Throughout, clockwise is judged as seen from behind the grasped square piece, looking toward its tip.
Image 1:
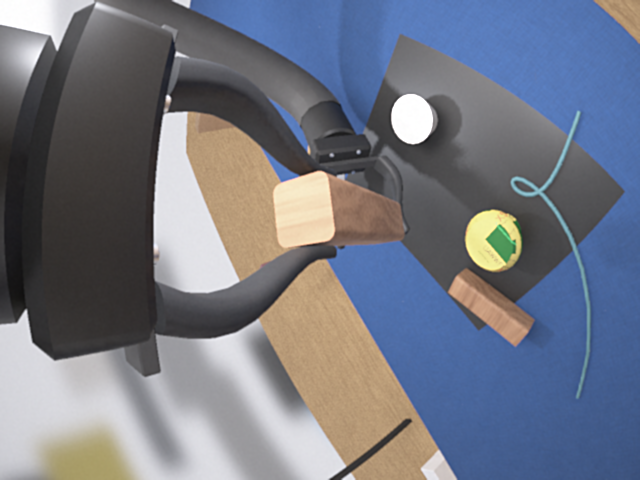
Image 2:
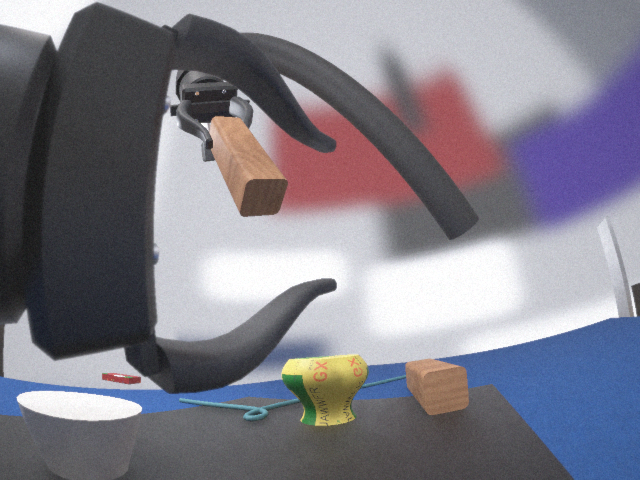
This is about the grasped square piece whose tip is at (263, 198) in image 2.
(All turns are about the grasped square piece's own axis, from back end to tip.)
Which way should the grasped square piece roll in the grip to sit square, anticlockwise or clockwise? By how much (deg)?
8° clockwise
